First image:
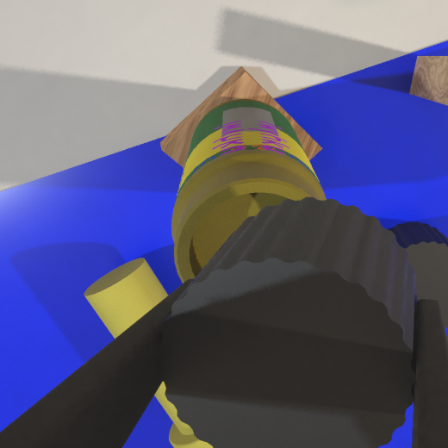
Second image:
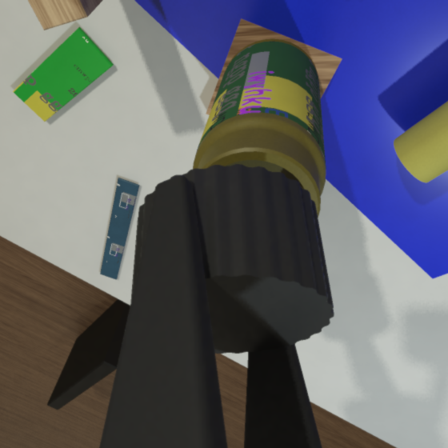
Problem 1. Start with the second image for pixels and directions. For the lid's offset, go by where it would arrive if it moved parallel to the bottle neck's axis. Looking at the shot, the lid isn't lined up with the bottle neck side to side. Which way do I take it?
Right
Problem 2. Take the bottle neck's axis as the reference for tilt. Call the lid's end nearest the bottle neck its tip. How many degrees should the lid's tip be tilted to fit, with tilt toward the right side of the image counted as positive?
10.9°
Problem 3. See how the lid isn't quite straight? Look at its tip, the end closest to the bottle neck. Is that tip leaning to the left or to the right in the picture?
Left
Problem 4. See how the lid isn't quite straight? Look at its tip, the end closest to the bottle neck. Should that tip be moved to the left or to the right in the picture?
Right
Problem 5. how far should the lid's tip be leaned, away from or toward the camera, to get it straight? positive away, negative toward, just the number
+17.7°
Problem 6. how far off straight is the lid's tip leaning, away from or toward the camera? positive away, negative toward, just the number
-17.7°
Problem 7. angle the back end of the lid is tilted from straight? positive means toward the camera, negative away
-17.7°
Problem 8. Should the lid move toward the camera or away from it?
away
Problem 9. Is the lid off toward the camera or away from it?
toward
